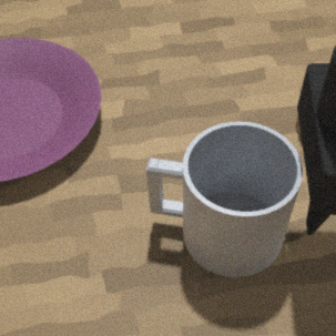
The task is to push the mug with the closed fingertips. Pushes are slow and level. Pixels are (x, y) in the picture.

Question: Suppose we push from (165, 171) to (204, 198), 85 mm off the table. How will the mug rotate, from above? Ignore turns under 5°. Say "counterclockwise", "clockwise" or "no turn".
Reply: counterclockwise
